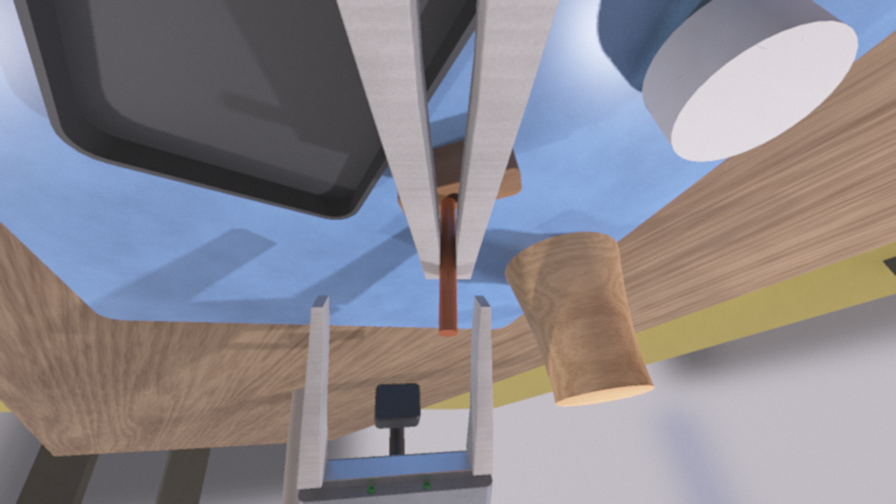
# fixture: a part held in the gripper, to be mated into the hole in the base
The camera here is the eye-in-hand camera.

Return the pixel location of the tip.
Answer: (447, 202)

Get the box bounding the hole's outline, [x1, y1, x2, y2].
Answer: [445, 193, 461, 203]

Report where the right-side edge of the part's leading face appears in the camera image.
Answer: (455, 202)

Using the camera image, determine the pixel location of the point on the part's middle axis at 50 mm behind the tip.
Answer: (447, 303)

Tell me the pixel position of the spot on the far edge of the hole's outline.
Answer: (454, 203)

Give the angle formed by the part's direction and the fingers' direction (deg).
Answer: 90°

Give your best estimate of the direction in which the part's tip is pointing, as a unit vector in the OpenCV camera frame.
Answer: [0.00, -0.83, 0.56]

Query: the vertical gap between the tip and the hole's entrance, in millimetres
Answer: 0.5 mm

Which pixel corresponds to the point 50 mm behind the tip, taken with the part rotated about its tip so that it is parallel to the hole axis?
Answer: (463, 305)

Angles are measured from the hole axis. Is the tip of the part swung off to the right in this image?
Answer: Yes.

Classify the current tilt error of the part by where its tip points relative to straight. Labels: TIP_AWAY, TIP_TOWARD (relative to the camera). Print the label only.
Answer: TIP_AWAY

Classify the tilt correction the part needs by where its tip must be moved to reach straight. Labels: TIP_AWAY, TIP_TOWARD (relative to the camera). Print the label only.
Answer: TIP_TOWARD

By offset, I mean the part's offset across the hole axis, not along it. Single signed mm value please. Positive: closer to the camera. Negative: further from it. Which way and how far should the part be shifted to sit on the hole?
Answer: 1.8

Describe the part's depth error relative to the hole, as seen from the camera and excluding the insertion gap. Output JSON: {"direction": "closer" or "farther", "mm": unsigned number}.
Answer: {"direction": "farther", "mm": 1.8}
